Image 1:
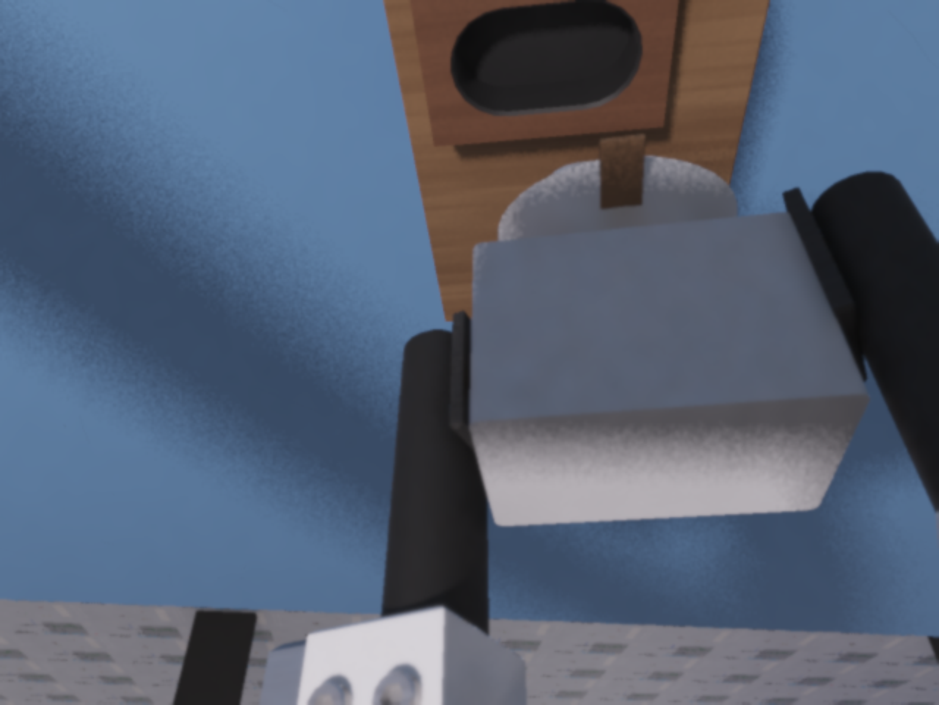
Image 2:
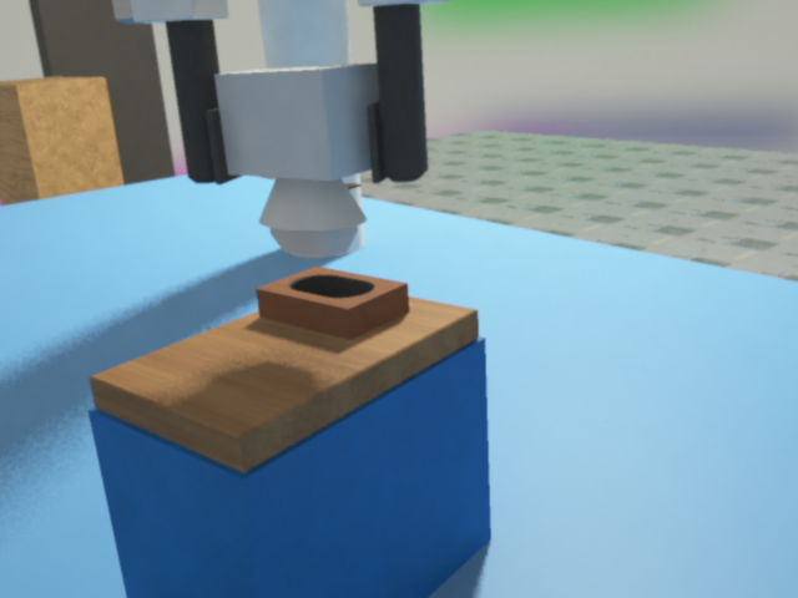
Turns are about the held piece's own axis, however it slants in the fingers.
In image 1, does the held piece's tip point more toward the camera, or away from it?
Away

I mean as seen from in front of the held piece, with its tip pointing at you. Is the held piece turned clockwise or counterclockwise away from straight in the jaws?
Counterclockwise

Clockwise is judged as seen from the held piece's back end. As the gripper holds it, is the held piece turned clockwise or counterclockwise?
Clockwise

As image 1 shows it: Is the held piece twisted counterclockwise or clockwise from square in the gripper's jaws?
Clockwise
